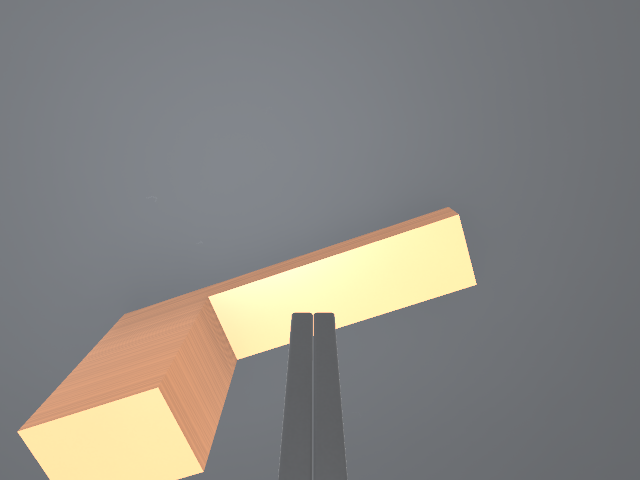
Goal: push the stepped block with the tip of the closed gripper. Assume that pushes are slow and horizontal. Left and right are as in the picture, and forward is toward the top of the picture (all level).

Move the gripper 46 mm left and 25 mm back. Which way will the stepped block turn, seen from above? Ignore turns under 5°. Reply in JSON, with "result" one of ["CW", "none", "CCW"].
{"result": "none"}

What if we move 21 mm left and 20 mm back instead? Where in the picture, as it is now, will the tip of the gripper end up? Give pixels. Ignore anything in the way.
(250, 385)

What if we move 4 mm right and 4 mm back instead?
(324, 341)
